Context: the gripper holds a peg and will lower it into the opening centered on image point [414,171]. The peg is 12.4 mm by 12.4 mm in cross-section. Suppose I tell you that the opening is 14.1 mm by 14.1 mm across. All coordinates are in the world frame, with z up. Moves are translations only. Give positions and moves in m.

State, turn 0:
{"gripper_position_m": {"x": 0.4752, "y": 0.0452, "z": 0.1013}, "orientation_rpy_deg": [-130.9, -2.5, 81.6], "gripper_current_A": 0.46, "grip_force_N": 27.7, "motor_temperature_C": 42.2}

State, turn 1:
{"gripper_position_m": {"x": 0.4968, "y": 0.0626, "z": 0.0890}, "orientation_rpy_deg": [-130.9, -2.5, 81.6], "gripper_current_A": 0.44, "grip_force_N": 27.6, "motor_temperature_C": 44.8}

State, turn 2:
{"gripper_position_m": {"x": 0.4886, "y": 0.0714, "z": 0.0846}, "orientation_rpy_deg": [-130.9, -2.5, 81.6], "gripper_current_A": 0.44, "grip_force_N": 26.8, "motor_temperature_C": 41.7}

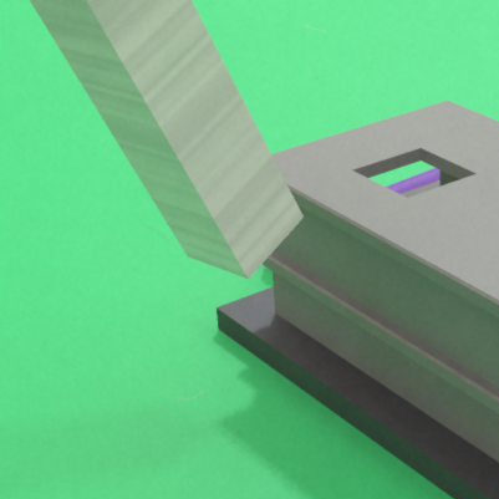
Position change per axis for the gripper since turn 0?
{"x": 0.0134, "y": 0.0262, "z": -0.0167}
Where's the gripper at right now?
{"x": 0.4886, "y": 0.0714, "z": 0.0846}
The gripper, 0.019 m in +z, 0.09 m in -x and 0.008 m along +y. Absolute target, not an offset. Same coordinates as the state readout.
{"x": 0.3986, "y": 0.0794, "z": 0.1036}
